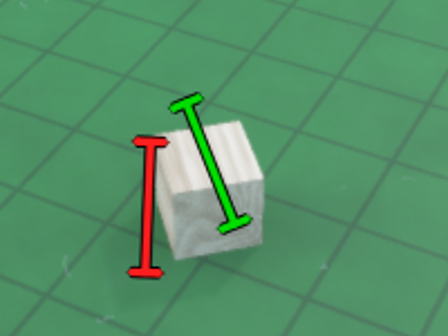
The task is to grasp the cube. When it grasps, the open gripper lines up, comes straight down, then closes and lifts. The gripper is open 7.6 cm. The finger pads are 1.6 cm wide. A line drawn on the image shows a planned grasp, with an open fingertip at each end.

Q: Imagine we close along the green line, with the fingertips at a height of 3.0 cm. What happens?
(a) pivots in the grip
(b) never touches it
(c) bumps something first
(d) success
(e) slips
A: d
